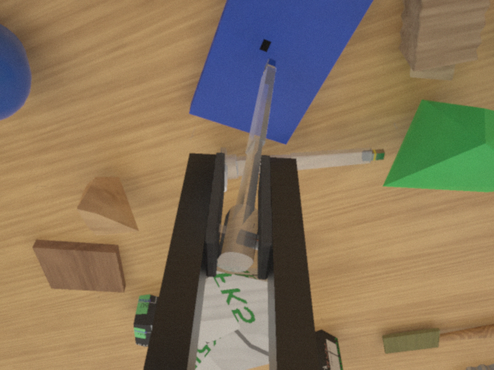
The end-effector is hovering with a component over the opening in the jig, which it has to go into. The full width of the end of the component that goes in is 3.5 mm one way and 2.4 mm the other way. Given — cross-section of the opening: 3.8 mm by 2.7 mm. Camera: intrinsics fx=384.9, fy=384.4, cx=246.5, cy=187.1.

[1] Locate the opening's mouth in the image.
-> (265, 45)

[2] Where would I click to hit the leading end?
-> (270, 63)

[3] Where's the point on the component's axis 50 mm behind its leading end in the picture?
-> (247, 189)

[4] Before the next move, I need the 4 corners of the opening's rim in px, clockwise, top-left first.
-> (263, 38), (271, 41), (266, 52), (259, 49)

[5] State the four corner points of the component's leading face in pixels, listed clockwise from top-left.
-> (269, 57), (276, 60), (271, 68), (264, 66)

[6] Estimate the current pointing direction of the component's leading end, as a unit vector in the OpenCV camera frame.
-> [0.15, -0.81, 0.57]

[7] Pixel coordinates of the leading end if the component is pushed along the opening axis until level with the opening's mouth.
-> (269, 57)

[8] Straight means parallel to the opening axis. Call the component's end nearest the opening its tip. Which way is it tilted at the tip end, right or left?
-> right

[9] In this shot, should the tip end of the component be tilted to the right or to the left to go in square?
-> It should be tilted to the left.

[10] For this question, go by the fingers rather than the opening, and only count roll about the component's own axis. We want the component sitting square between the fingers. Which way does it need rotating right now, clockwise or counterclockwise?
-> It needs rotating counterclockwise, by 18°.

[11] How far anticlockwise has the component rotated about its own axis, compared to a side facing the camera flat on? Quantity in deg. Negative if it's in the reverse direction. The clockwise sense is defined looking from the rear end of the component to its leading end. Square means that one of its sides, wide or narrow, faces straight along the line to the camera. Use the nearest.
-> -14

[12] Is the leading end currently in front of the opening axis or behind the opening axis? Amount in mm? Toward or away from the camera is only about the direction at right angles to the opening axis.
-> Behind, 4.1 mm

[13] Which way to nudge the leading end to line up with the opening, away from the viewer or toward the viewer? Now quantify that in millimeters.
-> Toward, 4.1 mm

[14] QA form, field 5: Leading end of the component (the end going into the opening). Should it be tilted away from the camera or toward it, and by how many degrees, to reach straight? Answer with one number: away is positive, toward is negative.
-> 8°
